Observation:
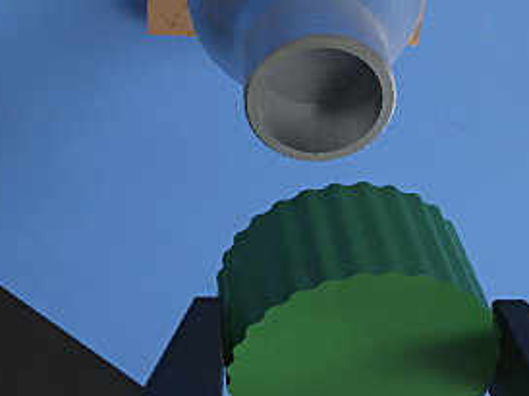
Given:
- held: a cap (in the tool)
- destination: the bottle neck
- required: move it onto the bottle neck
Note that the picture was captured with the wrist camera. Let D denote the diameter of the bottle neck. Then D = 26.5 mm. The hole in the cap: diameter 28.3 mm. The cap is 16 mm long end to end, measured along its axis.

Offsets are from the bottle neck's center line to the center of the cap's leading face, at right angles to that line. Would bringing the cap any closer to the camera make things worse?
No

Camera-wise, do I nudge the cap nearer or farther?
nearer

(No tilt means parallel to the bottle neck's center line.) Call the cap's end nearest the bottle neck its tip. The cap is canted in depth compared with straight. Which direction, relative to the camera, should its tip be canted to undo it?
Away from the camera

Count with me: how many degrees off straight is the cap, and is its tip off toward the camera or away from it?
2.0 degrees, toward the camera.

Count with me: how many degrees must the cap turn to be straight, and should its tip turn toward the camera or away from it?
2.0 degrees, away from the camera.

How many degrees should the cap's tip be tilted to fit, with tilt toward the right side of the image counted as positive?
5.3°

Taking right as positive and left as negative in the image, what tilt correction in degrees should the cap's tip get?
5.3°
